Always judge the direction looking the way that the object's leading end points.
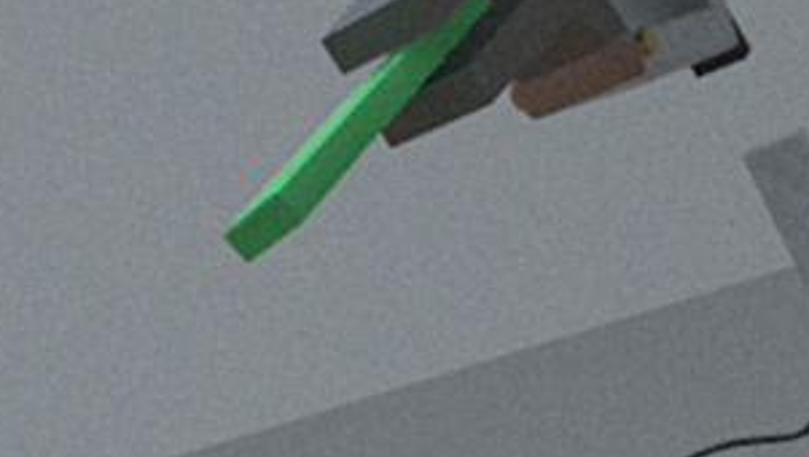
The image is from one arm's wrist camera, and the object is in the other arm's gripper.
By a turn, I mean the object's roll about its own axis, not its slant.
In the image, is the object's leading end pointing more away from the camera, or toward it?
Toward
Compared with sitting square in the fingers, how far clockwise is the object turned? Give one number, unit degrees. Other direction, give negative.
11.4
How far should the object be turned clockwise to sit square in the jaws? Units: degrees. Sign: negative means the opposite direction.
-11.4
